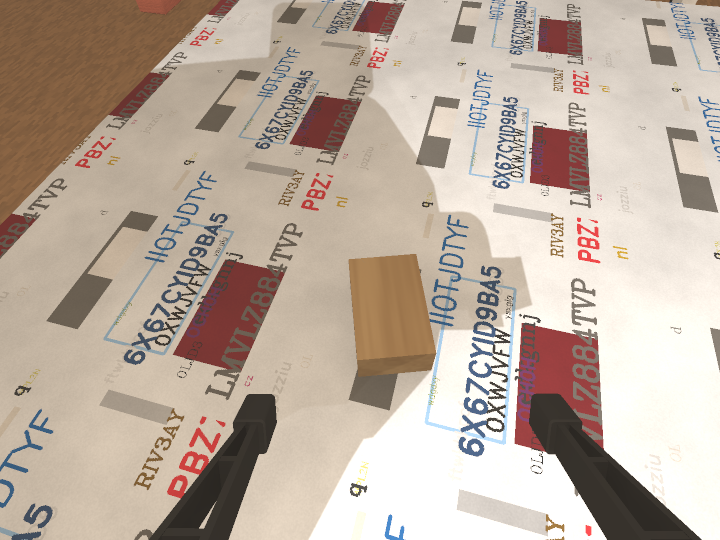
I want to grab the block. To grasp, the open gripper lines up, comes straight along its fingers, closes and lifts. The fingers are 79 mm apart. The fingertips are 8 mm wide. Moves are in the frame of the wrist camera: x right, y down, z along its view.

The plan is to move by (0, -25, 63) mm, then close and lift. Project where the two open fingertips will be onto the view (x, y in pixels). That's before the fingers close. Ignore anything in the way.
(302, 311) and (475, 310)

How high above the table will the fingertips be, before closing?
10 mm

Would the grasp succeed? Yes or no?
Yes

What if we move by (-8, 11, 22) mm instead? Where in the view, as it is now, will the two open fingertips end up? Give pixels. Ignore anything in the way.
(265, 420) and (481, 420)

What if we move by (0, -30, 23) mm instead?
(288, 306) and (504, 305)
